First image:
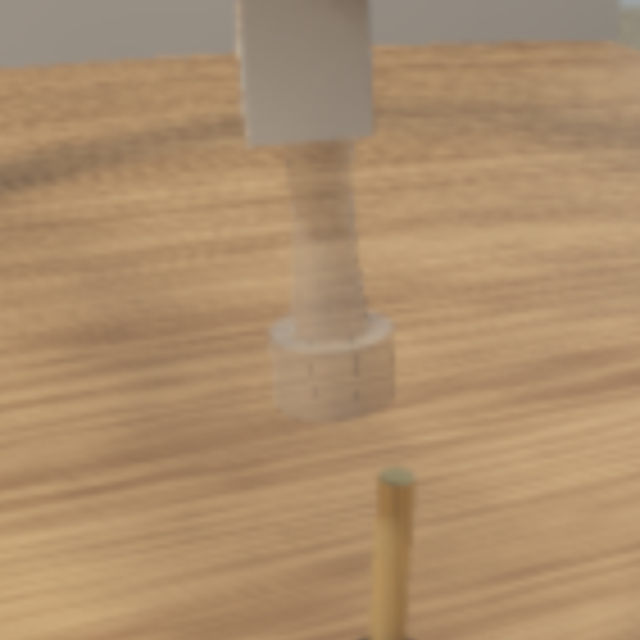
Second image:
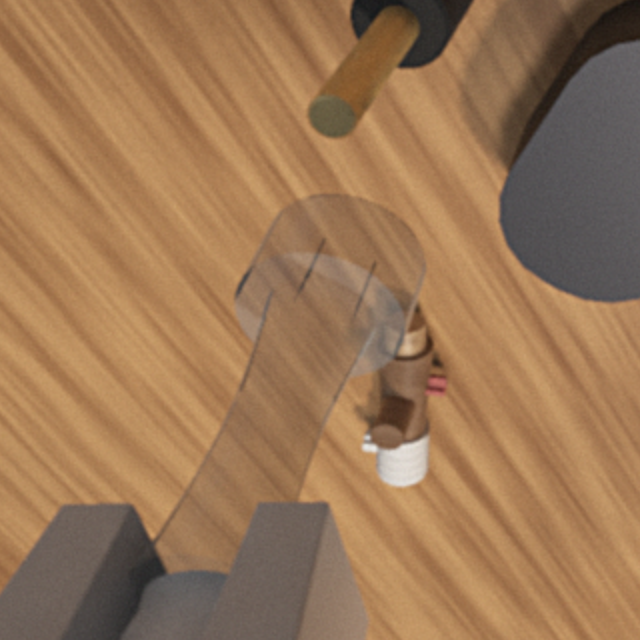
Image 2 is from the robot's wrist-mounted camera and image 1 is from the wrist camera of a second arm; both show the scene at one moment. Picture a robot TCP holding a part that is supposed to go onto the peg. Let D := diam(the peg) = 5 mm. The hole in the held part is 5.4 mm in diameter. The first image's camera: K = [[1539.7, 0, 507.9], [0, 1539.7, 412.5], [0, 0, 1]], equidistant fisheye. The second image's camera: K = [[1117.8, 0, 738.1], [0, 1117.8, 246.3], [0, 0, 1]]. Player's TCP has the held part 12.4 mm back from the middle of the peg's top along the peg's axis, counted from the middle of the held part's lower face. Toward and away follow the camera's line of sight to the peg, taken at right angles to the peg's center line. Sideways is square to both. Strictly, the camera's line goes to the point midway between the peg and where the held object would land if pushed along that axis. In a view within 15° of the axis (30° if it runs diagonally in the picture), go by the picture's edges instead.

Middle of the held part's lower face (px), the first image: (336, 398)
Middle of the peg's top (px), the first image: (397, 474)
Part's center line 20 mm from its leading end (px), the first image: (324, 243)
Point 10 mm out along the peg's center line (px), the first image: (401, 403)
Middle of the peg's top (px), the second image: (330, 118)
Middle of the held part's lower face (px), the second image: (347, 255)
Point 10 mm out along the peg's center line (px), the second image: (298, 163)
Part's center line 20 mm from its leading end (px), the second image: (283, 404)
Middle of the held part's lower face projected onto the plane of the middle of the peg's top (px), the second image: (381, 194)
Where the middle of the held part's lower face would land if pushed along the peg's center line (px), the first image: (332, 487)
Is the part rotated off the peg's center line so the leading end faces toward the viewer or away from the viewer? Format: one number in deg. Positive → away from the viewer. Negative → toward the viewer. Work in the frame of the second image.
-5.0
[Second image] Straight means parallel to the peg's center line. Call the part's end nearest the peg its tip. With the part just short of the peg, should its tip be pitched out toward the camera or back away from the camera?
Back away from the camera
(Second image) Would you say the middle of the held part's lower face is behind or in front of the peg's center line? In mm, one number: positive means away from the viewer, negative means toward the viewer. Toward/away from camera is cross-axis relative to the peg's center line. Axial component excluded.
4.8
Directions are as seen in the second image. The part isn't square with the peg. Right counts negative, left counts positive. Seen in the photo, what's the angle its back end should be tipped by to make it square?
4.0°
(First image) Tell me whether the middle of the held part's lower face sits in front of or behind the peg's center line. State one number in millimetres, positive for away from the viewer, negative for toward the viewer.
-4.8
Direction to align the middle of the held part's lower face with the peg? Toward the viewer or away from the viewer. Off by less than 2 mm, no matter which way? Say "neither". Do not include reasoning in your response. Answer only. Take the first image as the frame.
Away
